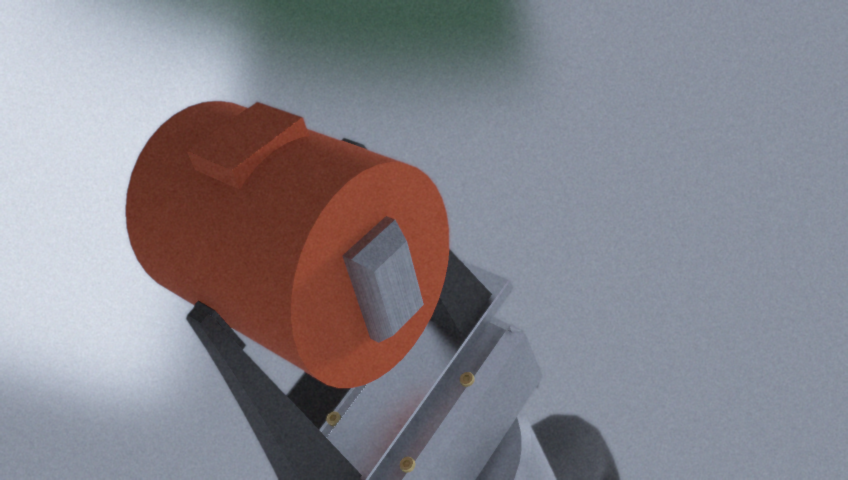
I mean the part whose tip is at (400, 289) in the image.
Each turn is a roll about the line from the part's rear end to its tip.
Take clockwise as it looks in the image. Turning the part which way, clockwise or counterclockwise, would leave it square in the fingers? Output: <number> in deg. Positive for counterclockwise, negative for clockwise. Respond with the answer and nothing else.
12
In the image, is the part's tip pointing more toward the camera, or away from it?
Toward
